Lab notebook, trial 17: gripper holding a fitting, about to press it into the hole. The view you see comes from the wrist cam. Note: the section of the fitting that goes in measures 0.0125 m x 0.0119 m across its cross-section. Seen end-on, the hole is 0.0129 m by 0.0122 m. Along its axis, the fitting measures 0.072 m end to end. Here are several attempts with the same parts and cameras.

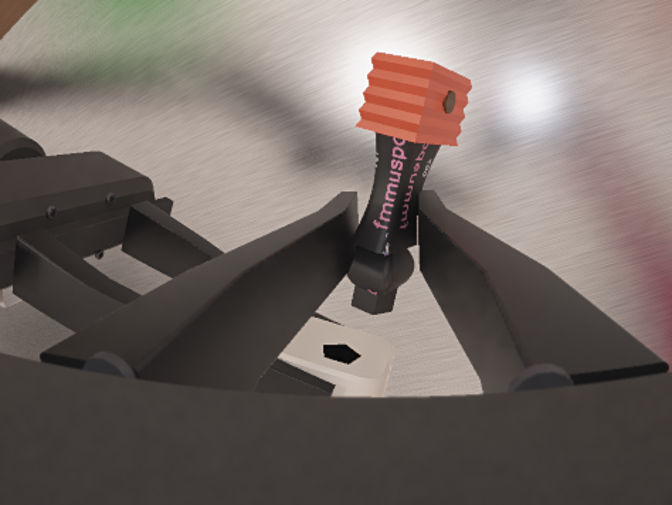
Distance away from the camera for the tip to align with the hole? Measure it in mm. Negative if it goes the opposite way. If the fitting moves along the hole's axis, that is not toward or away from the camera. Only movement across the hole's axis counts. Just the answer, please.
0.6
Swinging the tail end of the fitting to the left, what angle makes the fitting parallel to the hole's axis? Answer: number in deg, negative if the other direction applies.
0
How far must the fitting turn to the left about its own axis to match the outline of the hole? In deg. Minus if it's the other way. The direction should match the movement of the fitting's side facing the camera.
-19
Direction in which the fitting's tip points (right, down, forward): [-0.23, 0.97, 0.12]

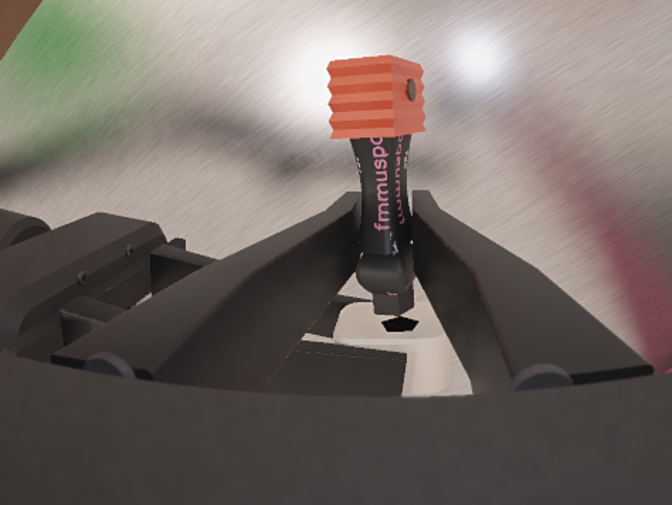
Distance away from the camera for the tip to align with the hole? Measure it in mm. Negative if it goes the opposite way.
12.2
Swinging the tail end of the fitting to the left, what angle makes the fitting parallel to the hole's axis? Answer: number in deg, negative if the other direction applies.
-1
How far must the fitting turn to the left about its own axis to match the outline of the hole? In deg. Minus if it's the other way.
-16
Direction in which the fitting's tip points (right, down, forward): [0.05, 0.99, 0.11]

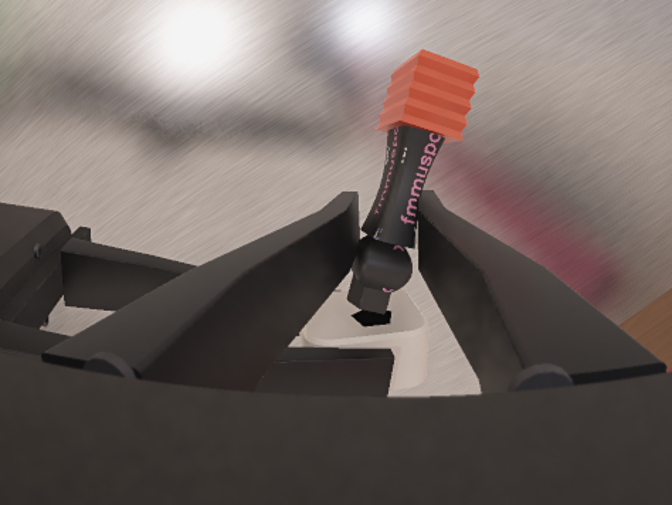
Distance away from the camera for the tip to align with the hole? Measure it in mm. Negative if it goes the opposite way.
4.7
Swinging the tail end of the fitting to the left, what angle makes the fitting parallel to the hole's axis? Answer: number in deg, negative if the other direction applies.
15
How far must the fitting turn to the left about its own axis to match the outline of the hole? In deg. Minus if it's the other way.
-3
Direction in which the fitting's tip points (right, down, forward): [-0.26, 0.96, -0.07]

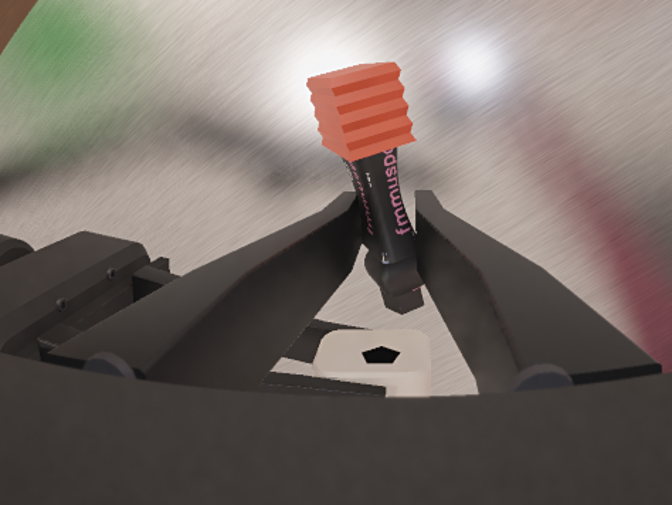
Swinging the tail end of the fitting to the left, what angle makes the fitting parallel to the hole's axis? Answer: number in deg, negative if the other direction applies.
-12
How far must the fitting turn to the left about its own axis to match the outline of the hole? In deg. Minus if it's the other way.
23
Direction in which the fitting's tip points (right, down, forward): [0.21, 0.94, 0.28]

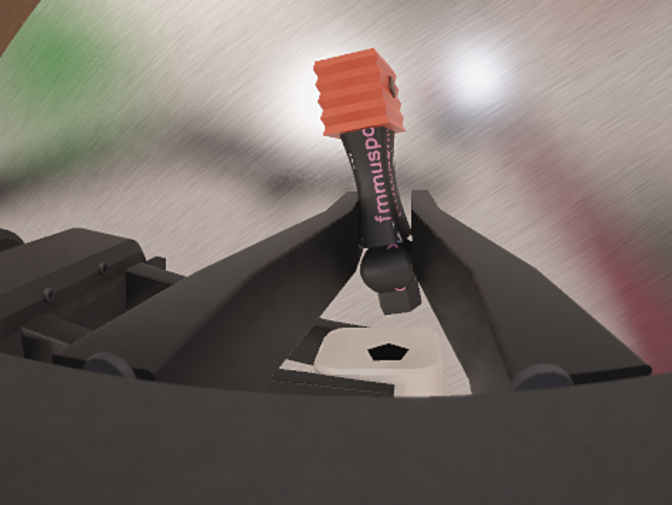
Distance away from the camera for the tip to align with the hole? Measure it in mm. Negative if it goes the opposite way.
-0.3
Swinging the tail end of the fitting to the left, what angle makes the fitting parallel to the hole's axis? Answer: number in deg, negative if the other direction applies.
-8
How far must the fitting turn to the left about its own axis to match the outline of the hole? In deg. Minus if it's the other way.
-7
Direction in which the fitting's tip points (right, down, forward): [0.18, 0.98, -0.02]

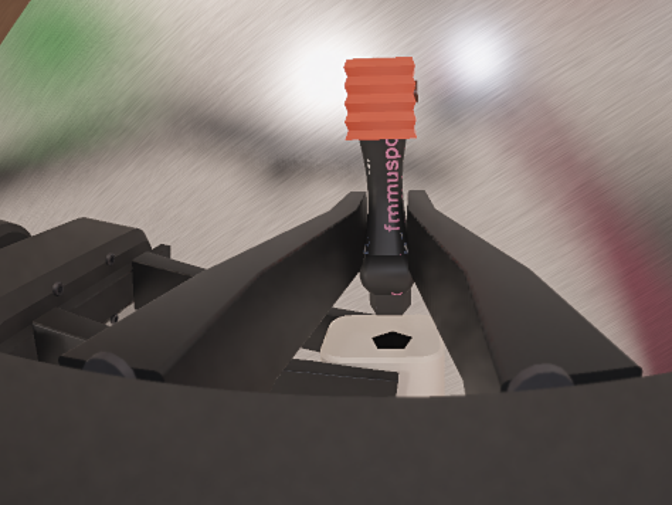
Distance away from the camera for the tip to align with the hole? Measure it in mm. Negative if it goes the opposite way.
0.0
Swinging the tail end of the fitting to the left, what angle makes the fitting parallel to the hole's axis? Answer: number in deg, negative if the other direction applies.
0
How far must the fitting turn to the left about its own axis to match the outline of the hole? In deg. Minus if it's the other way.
0
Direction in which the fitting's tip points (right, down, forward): [0.02, 0.99, 0.14]

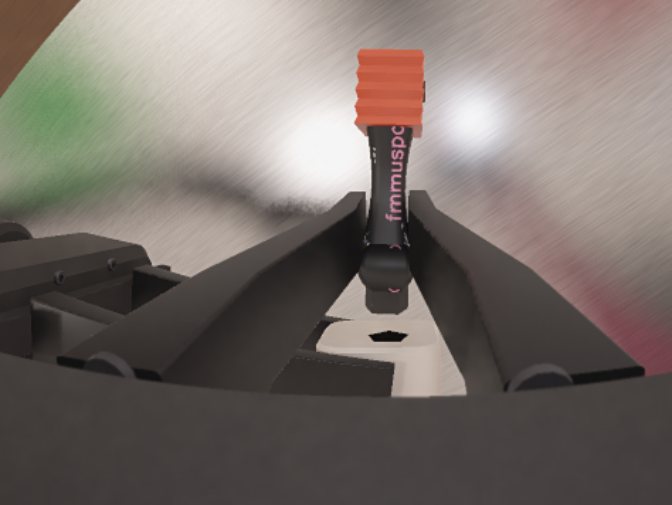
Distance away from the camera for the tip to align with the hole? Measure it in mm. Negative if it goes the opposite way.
7.3
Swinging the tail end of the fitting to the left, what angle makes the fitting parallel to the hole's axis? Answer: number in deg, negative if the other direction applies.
3
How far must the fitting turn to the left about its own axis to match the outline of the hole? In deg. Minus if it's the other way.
-1
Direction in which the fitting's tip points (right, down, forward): [-0.03, 1.00, -0.04]

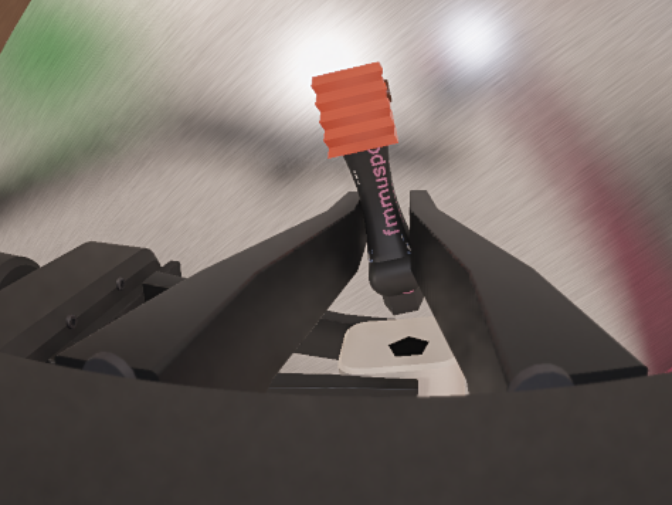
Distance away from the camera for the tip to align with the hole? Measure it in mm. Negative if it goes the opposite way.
-4.0
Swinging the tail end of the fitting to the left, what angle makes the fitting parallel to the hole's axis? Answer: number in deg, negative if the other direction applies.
-7
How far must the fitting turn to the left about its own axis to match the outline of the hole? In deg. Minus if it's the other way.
3
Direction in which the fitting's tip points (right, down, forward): [0.20, 0.95, 0.23]
